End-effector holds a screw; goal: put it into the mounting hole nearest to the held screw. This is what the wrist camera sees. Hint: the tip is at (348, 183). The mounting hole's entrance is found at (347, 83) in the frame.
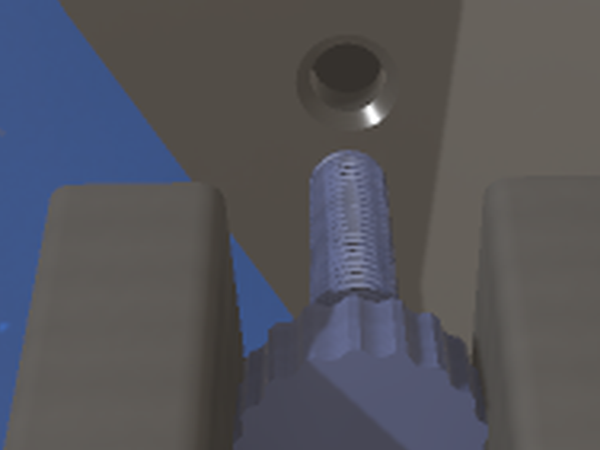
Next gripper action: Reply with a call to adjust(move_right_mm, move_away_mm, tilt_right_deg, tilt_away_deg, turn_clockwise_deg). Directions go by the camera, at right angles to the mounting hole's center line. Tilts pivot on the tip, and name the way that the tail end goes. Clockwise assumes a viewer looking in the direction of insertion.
adjust(0.2, 0.0, 0, 0, 0)
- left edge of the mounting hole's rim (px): (311, 84)
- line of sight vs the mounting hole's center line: 23°
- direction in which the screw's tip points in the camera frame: [-0.11, -0.50, 0.86]
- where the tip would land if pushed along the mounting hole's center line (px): (345, 83)
